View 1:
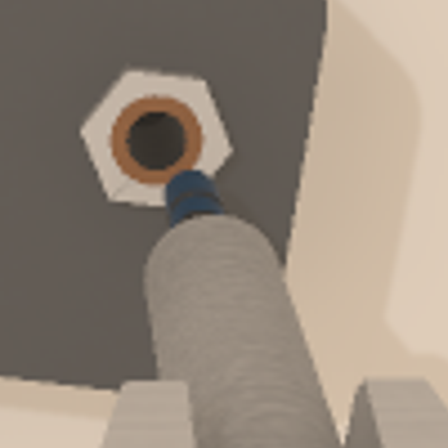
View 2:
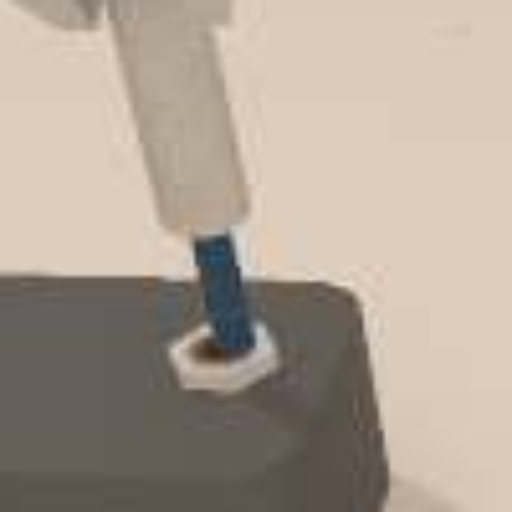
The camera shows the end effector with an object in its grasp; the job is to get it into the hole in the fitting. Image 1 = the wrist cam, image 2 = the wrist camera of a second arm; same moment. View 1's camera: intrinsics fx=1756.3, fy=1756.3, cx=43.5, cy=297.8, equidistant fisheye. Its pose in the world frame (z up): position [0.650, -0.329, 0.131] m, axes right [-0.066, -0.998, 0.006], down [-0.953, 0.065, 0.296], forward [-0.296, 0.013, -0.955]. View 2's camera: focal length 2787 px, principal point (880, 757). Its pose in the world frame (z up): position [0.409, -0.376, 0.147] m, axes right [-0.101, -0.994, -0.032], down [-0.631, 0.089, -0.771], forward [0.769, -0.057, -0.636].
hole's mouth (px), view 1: (156, 140)
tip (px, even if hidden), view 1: (190, 192)
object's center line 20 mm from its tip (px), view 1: (223, 322)
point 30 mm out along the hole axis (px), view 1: (199, 272)
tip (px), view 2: (236, 346)
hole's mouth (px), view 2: (221, 348)
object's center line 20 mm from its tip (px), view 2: (190, 149)
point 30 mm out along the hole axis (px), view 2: (154, 28)
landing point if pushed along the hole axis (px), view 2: (240, 365)
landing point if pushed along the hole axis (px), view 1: (187, 185)
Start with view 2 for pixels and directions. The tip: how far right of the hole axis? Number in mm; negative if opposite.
1.3
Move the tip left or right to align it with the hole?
left
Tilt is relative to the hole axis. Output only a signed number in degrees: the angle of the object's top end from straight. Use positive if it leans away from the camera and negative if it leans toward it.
-6
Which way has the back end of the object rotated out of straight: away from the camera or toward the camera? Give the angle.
Toward the camera, 6°
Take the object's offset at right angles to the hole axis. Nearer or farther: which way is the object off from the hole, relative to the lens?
Nearer
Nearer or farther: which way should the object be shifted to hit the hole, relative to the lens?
Farther
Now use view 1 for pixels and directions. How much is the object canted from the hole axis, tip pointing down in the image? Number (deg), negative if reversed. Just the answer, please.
-6
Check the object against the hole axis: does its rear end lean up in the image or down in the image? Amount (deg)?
6° down
